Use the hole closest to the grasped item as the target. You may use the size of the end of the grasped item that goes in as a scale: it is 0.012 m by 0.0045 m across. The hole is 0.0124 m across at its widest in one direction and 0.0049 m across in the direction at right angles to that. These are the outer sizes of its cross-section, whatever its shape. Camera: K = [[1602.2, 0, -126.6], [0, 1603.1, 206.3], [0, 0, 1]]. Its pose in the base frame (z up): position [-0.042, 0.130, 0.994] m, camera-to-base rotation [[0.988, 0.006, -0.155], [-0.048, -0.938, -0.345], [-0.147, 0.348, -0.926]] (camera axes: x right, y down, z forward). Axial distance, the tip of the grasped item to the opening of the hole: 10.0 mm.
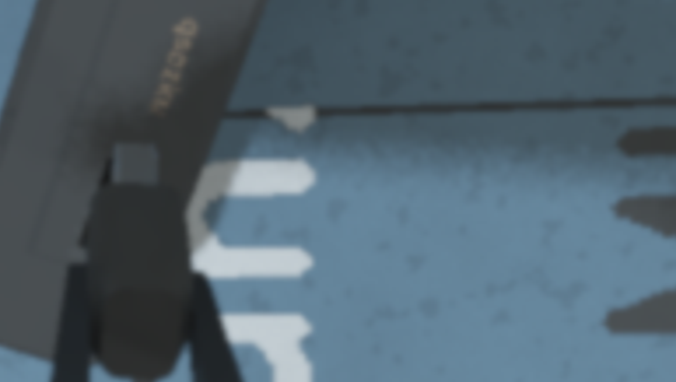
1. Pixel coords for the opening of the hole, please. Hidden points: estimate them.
(111, 208)
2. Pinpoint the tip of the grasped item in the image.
(130, 190)
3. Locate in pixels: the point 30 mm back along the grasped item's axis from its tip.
(140, 325)
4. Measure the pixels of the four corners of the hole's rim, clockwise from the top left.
(108, 157), (146, 169), (114, 258), (76, 246)
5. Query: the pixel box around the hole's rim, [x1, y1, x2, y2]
[76, 157, 146, 258]
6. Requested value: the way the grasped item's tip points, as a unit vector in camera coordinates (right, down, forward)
[0.11, -0.45, 0.88]
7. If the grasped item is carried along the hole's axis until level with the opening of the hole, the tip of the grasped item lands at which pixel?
(130, 162)
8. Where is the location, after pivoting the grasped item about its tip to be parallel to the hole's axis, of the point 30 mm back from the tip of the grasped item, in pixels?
(130, 294)
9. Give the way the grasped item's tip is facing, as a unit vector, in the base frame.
[-0.03, 0.12, -0.99]
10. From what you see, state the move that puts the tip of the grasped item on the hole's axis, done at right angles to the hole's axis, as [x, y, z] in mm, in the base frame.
[-2.3, -6.0, 0.0]
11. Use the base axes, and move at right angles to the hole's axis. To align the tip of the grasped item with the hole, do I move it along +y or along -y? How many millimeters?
-y, 6.0 mm
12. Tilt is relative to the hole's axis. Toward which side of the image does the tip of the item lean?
Left
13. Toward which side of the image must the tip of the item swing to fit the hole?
Right
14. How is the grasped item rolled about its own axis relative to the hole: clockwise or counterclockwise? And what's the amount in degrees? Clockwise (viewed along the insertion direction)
counterclockwise, 14°
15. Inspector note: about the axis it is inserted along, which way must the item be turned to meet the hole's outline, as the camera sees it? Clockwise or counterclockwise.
clockwise
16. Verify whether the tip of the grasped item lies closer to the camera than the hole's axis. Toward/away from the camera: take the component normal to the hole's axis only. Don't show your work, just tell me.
yes
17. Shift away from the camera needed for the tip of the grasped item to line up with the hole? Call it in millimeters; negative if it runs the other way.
6.0
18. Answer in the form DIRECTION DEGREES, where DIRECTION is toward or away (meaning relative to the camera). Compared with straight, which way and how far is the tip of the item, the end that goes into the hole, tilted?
toward 7
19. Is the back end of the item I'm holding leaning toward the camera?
No.
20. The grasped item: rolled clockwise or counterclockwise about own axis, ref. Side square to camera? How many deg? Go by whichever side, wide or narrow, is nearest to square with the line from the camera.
clockwise, 8°
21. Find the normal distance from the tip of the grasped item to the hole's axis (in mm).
6.4 mm
